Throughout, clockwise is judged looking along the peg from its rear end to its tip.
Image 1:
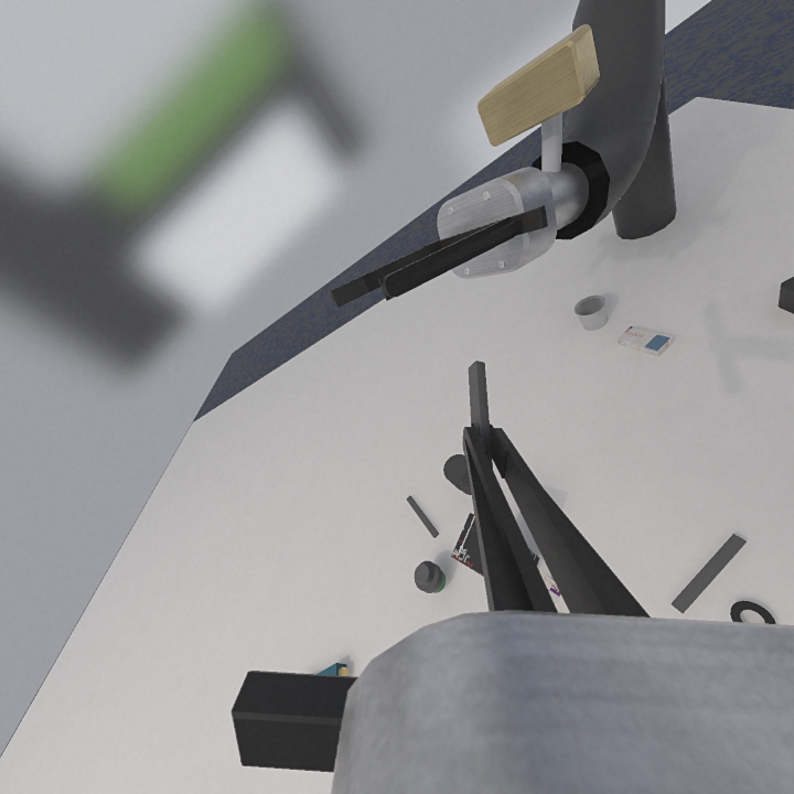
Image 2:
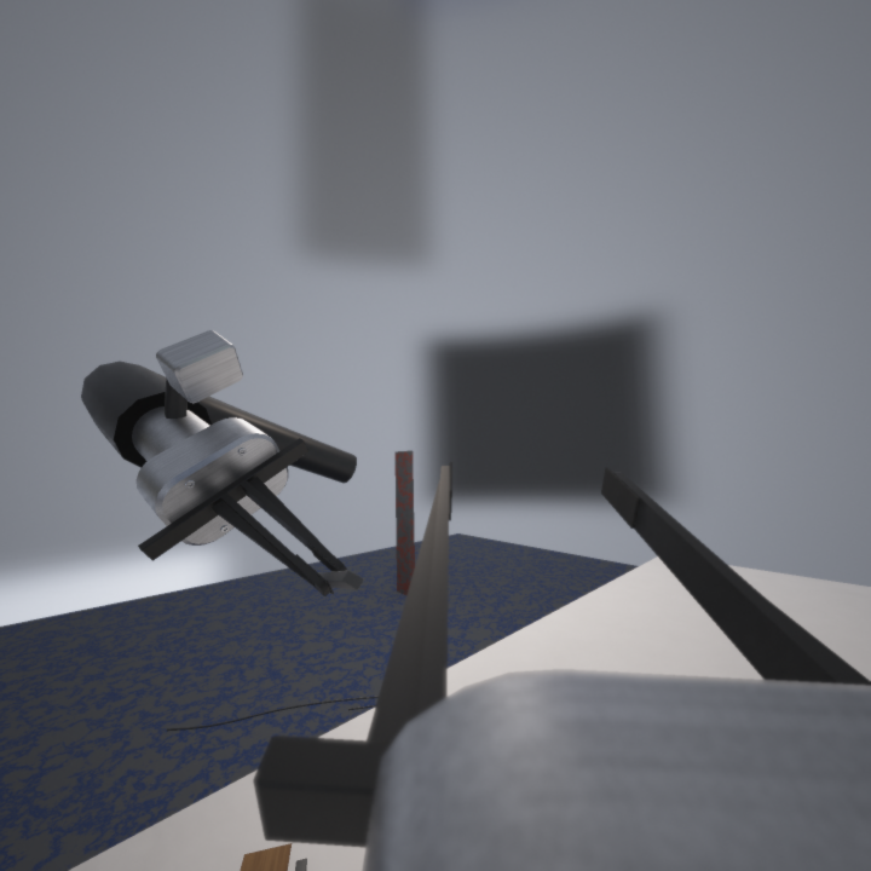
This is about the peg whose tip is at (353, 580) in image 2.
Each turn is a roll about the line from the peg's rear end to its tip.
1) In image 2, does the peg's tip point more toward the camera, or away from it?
toward

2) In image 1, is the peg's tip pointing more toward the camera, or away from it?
away

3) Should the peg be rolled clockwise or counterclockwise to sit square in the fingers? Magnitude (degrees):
19° counterclockwise

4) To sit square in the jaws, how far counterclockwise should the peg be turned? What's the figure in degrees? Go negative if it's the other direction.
19
